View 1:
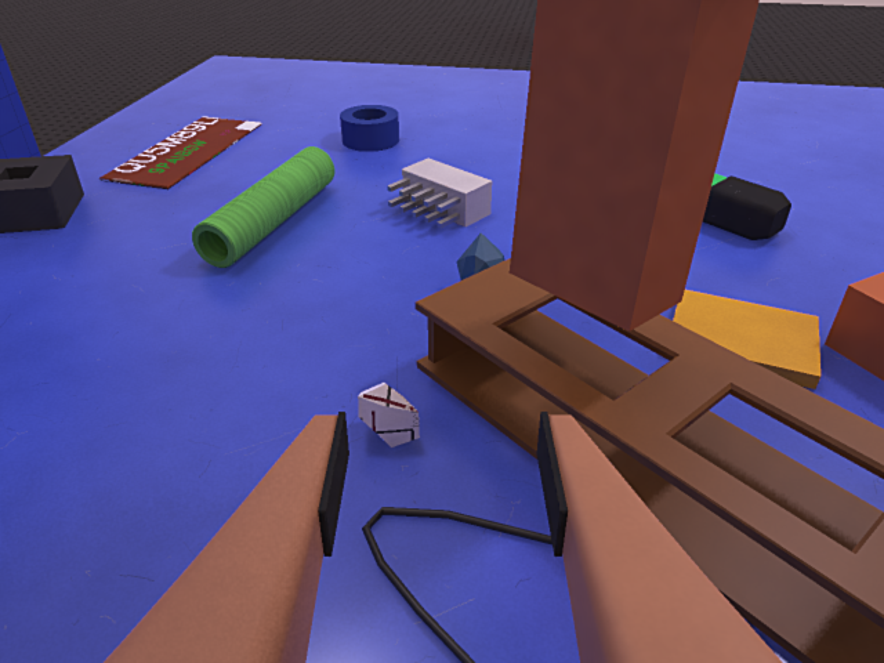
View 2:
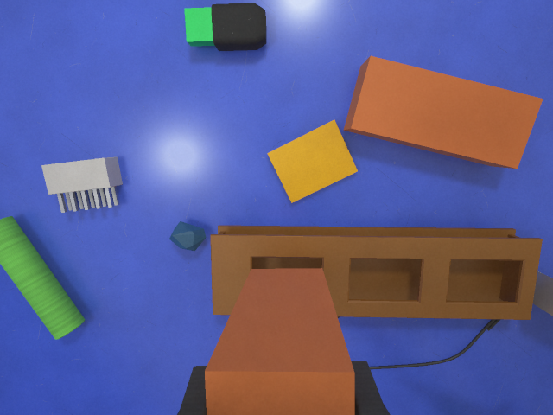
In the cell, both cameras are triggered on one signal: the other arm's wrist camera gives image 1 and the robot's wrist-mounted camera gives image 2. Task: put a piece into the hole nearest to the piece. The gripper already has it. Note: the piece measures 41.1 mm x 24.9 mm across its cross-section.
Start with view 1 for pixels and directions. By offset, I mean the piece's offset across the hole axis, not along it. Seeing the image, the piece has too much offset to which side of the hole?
The right
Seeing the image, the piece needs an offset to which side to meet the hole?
The left
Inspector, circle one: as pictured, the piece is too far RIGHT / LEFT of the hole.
Right
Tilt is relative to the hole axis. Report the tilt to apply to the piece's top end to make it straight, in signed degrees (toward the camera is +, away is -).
+5°
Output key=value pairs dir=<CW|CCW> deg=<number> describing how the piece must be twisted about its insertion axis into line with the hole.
dir=CW deg=2
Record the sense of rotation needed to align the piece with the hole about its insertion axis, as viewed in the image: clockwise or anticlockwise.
clockwise
